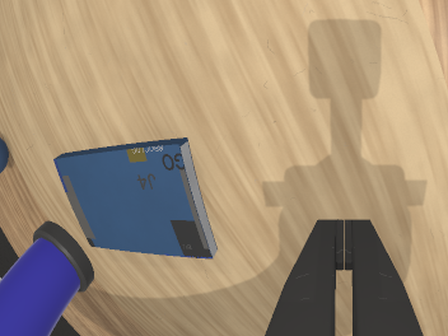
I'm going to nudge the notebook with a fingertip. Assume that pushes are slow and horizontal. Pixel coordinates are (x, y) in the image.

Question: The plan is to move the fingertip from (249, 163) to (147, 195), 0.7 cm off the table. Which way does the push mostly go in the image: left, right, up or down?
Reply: left

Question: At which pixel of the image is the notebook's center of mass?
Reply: (125, 203)

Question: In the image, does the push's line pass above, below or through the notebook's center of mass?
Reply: Through it

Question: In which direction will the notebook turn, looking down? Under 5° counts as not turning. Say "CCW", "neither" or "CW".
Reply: neither
